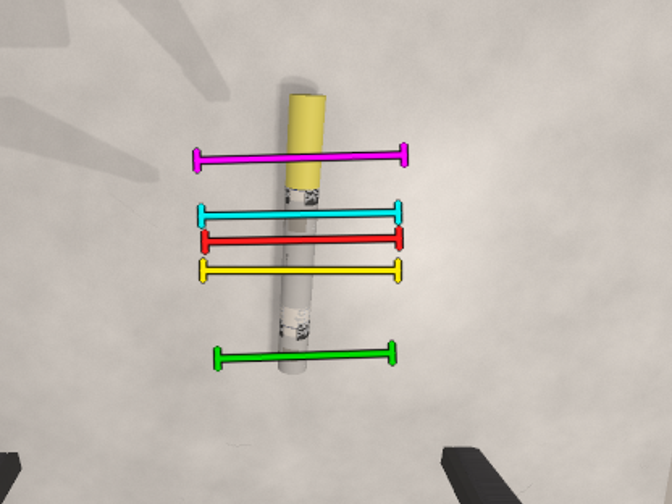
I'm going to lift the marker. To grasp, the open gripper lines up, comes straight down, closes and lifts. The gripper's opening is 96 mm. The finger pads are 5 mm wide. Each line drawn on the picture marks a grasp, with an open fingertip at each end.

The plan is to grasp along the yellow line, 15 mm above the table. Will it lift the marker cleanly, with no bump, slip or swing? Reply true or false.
false
